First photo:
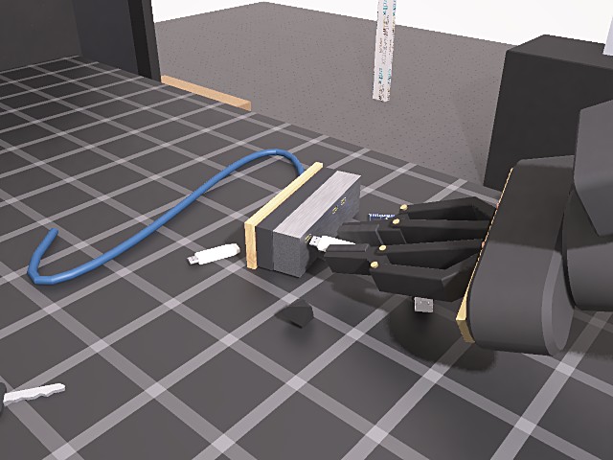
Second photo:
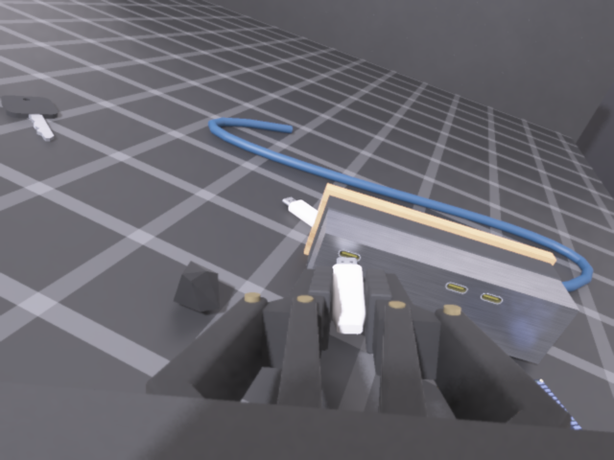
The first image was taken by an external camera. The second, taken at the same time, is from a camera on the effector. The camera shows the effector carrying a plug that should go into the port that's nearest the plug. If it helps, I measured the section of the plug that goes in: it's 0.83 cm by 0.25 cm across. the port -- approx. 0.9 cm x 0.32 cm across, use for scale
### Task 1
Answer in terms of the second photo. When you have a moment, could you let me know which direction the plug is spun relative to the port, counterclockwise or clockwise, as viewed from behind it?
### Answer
Counterclockwise
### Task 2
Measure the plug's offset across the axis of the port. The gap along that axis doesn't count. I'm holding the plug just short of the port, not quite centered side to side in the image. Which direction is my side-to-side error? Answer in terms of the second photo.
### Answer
Leftward.
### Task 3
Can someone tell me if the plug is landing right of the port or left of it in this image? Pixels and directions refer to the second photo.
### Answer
It's landing left of it.
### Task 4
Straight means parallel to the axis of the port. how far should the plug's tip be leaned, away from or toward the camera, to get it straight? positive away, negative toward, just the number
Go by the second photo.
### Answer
+3°
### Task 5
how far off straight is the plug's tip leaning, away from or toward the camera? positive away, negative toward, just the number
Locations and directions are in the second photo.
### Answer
-3°
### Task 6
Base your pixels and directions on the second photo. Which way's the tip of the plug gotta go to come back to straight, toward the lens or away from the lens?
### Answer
Away
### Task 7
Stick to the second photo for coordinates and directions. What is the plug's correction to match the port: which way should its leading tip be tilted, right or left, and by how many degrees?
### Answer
Right, 3 degrees
